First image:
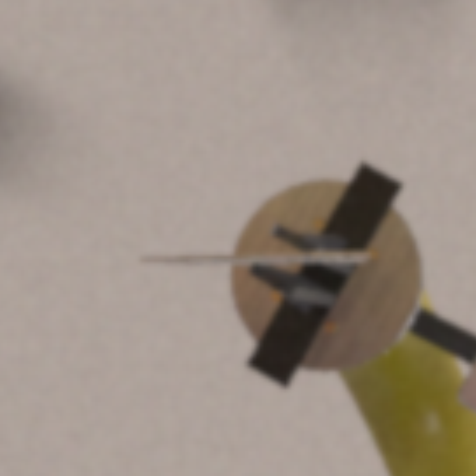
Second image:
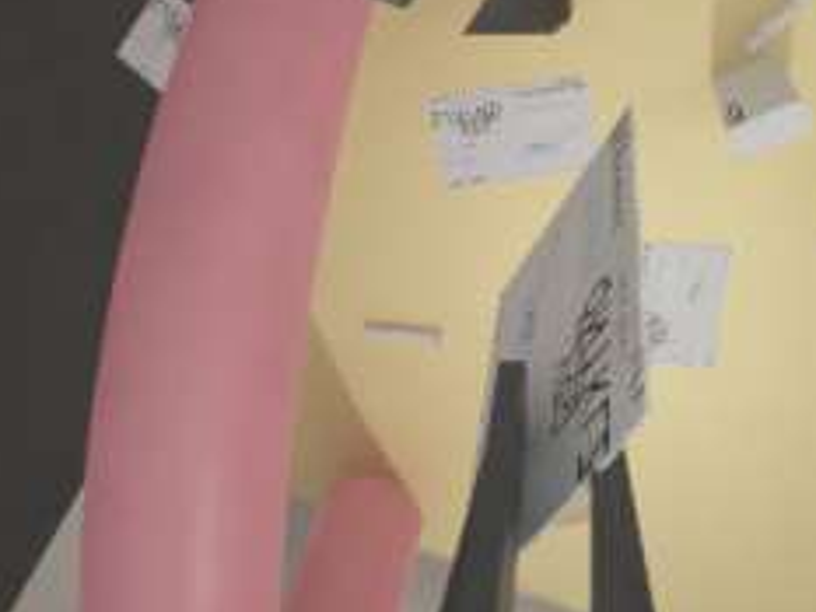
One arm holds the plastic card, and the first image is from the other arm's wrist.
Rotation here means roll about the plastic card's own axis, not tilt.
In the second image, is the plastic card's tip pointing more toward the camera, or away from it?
Away
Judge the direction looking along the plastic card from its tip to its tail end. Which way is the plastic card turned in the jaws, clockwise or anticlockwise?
Anticlockwise
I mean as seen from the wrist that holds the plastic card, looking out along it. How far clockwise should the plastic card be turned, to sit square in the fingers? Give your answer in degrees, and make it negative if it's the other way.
-31
